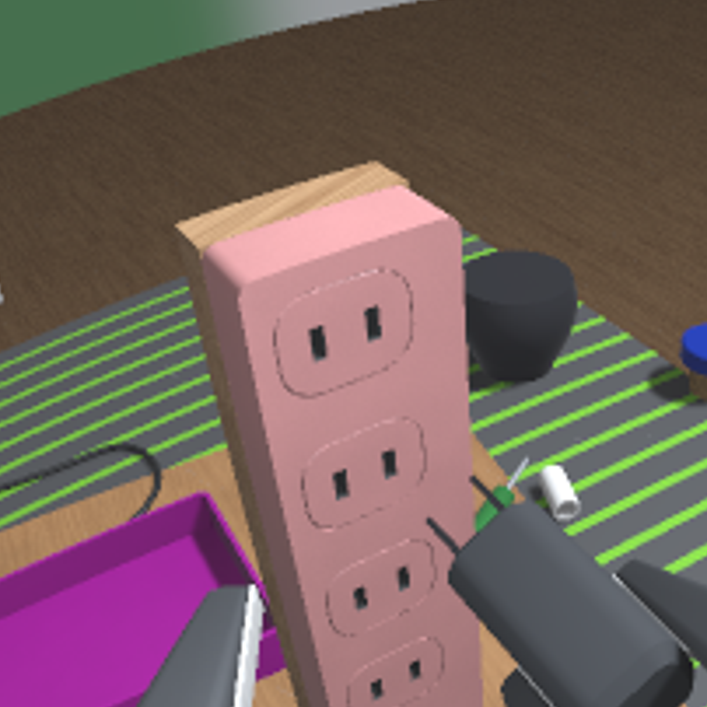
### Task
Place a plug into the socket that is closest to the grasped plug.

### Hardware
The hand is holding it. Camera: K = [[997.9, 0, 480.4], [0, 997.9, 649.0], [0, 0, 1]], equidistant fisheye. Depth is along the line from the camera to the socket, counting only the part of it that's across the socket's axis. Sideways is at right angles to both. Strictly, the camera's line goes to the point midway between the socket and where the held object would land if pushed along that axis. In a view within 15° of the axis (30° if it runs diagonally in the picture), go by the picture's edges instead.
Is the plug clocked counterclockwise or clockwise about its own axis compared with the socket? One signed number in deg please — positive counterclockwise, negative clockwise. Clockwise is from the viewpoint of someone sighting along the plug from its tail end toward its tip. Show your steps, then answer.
Across its tip, its midline runs from (430, 527) to (479, 480)
Matched to the socket, that would run from (426, 516) to (483, 491)
So it's rolled about 29° counterclockwise
=> 29
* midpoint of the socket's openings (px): (365, 474)
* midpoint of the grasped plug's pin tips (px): (454, 504)
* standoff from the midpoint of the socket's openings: 27.0 mm
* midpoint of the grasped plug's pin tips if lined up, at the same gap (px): (424, 541)
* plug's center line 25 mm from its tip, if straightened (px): (521, 574)
